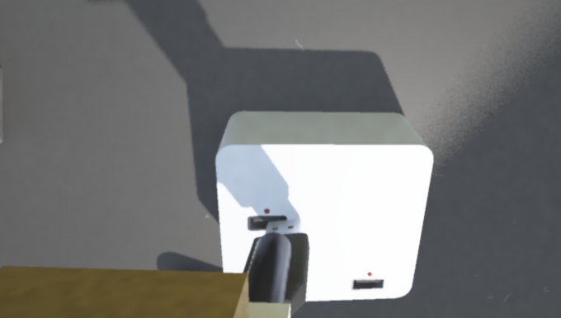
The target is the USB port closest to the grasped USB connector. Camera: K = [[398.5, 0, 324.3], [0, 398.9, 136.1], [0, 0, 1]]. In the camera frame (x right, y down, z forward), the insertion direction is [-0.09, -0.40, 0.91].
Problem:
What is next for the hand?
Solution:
Swing the grasped USB connector's rear end 6° right and 8° farther from the camera, pivoting on its tip. Turn it 9° clockwise, as seen from its rear end. Move the grasped USB connector 6.5 mm left. Then slide it straight in.
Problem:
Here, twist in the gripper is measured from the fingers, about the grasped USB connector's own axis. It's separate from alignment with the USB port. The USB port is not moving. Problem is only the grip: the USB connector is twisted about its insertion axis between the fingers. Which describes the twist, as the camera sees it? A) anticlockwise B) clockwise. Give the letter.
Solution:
A
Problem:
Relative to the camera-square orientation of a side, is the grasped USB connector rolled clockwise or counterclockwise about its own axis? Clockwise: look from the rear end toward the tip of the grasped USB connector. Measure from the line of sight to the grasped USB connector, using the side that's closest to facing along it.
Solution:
counterclockwise
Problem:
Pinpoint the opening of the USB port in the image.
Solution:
(267, 223)
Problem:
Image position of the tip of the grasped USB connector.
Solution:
(285, 225)
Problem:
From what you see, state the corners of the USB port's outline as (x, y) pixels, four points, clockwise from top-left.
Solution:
(249, 217), (284, 217), (284, 228), (249, 229)
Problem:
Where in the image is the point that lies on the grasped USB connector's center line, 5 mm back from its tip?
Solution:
(284, 232)
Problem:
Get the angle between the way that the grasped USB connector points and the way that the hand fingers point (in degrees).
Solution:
0°
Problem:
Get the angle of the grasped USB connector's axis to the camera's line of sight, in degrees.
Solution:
29°
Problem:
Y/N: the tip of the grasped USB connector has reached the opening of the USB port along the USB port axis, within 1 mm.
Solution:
yes
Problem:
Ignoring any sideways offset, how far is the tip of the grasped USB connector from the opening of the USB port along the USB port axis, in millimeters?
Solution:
0.9 mm
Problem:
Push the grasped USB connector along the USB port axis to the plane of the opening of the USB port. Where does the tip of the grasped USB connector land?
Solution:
(285, 224)
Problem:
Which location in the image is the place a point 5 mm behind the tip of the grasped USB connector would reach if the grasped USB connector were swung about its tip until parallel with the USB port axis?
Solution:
(285, 234)
